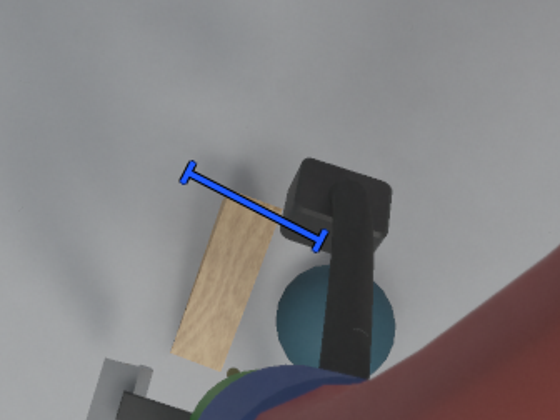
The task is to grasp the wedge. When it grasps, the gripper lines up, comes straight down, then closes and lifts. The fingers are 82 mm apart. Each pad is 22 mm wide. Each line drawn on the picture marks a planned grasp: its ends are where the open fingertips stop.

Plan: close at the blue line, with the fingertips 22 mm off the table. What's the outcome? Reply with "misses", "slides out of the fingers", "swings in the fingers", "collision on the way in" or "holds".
holds
